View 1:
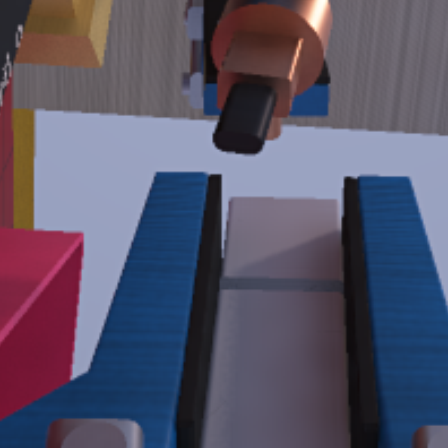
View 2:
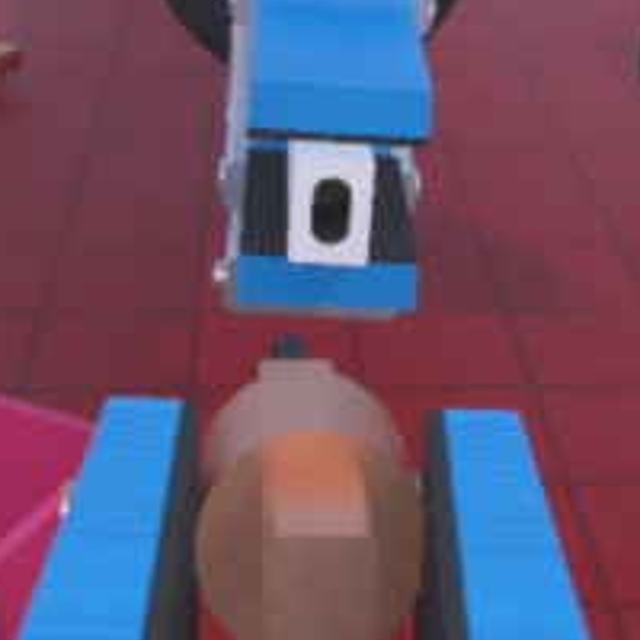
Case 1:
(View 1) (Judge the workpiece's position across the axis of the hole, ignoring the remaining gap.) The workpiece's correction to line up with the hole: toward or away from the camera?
Toward
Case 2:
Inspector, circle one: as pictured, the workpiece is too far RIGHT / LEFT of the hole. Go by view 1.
Left
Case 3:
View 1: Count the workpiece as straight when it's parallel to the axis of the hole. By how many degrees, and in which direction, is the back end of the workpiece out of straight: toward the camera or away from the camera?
3°, toward the camera
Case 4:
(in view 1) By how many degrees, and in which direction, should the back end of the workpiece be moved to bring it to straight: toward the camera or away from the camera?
3°, away from the camera
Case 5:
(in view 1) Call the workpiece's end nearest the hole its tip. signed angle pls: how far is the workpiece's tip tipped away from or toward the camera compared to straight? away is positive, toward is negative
+3°
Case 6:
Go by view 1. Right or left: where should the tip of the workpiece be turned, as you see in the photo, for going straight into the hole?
right
